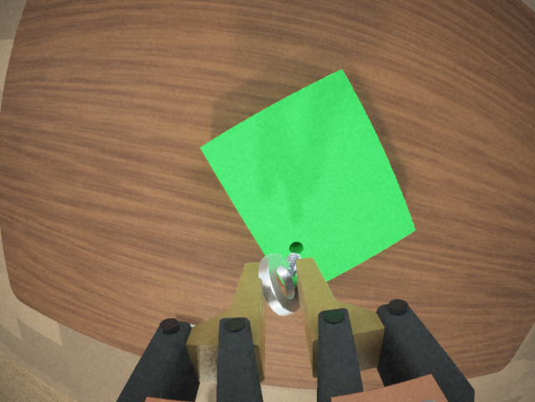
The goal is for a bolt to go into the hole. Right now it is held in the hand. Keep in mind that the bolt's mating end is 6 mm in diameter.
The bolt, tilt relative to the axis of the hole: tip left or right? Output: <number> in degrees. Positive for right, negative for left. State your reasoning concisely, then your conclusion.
Tip at (294, 259)
30 mm back along its center line: (272, 299)
If it were straight, that would be at (303, 301)
The difference has a component of 29.2 px left
At about 3.36 px/mm, that's 29.2 / 3.36 = 8.7 mm
Its rear end leans asin(8.7 / 30) = 17° that way, so its tip points right
So: +17

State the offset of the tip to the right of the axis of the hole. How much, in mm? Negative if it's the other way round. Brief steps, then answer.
Tip at (294, 259), hole at (296, 248)
Gap along the axis ≈ 12.1 mm
Pushed straight in, it lands at (292, 247)
Its miss has a component of 4.2 px left
Scale that way ≈ 2.29 px/mm
Offset = 4.2 / 2.29 = 1.8 mm
So: -1.8

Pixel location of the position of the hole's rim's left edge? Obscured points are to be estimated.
(289, 249)

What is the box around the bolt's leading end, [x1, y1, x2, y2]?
[287, 252, 301, 265]

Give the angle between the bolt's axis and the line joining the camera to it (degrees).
27°

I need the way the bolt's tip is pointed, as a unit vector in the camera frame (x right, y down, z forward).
[0.30, -0.21, 0.93]

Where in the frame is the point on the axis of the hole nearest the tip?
(299, 259)
